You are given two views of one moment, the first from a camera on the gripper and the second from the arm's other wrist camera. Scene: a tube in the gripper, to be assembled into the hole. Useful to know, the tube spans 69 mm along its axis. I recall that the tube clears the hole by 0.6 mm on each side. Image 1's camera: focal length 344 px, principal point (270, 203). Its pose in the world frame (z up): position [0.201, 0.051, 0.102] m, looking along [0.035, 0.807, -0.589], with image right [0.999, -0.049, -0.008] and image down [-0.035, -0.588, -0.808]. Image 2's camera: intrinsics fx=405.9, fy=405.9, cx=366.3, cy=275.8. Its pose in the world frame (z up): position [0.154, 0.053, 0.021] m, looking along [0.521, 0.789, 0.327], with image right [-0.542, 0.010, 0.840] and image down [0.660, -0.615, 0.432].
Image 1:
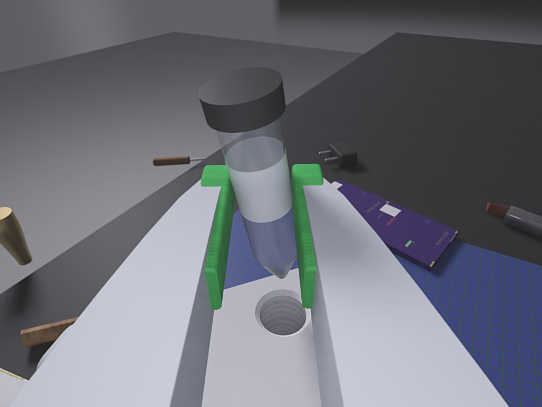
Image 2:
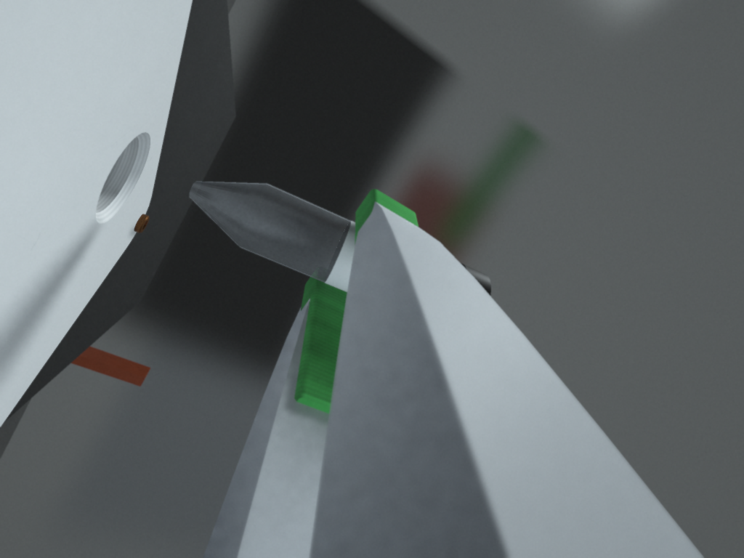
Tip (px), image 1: (281, 274)
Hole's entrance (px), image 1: (283, 311)
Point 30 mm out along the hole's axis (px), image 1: (284, 249)
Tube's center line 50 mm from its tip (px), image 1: (255, 157)
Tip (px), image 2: (193, 189)
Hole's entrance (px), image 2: (124, 178)
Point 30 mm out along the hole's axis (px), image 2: (266, 248)
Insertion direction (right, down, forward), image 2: [-0.84, -0.43, -0.33]
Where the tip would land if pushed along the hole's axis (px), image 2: (142, 163)
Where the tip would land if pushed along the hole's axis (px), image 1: (281, 294)

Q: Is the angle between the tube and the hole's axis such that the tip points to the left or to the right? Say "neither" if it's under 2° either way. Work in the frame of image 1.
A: Right

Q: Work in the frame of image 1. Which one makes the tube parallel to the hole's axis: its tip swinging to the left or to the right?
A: Left

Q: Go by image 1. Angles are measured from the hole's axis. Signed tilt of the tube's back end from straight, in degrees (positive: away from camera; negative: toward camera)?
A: -6°

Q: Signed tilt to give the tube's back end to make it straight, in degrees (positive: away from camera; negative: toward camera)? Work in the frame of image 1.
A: +6°

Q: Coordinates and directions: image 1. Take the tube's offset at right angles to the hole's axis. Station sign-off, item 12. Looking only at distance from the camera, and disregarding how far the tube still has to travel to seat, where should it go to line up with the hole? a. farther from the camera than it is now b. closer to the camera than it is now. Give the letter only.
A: b

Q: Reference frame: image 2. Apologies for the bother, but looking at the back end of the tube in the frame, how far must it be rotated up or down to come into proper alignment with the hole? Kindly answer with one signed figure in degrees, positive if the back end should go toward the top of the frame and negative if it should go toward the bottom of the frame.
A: -4°

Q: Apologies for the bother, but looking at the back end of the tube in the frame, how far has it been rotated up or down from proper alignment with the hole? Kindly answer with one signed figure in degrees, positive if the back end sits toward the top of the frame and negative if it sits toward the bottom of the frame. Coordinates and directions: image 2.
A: +4°

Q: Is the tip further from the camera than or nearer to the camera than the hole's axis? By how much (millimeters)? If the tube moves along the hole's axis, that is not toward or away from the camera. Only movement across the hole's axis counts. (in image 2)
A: Further, 6.1 mm

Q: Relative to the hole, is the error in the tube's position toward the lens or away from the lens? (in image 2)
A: Away from the lens
